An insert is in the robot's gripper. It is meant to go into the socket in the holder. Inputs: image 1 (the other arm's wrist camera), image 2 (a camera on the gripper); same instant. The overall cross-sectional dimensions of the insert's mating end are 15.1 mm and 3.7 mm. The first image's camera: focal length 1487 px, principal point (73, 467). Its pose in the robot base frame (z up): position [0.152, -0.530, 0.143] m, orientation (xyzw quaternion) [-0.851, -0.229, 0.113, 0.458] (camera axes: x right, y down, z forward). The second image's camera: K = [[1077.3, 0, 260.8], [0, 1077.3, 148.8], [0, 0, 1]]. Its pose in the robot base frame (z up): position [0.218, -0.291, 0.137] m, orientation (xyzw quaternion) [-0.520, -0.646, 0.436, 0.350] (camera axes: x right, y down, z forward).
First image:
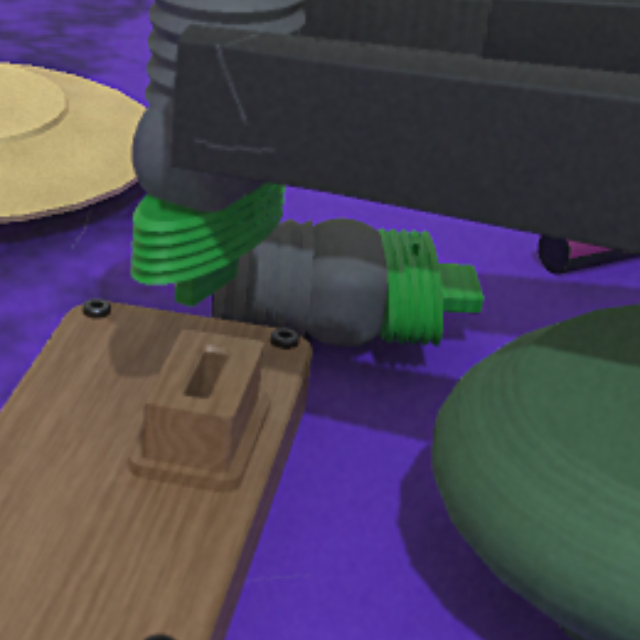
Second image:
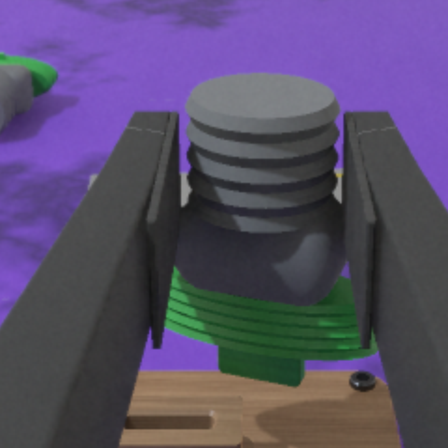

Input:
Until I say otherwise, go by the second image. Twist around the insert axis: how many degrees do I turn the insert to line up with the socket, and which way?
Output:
18°, counterclockwise

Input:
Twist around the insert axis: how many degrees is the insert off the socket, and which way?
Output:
18°, clockwise

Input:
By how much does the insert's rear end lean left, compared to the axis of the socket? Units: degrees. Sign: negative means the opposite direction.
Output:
0

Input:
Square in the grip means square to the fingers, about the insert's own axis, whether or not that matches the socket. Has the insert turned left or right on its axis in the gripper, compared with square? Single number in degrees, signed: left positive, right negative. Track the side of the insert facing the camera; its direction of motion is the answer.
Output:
18

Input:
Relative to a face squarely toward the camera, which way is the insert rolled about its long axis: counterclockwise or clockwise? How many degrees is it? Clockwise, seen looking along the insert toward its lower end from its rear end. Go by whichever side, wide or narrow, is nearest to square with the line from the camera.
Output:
Clockwise, 18°

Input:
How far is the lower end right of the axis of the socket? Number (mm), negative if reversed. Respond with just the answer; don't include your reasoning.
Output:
16.2

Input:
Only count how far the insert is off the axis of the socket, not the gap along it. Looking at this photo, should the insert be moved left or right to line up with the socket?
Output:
It should be moved left.

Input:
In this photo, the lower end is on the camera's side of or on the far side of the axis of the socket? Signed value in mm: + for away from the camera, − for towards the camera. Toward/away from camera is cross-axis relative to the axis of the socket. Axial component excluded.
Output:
3.3

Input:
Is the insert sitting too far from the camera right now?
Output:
Yes
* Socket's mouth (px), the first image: (206, 371)
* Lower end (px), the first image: (206, 288)
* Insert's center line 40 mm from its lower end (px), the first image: (224, 51)
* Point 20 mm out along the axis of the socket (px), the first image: (215, 257)
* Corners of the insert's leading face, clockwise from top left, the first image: (173, 301), (219, 270), (237, 276), (192, 307)
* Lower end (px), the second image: (261, 374)
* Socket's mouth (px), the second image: (168, 419)
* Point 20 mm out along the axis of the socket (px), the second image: (164, 318)
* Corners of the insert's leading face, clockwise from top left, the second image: (225, 361), (303, 376), (297, 387), (218, 372)
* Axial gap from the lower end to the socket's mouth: 6.3 mm
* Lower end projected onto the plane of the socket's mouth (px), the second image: (261, 404)
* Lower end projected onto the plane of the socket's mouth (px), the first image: (203, 322)
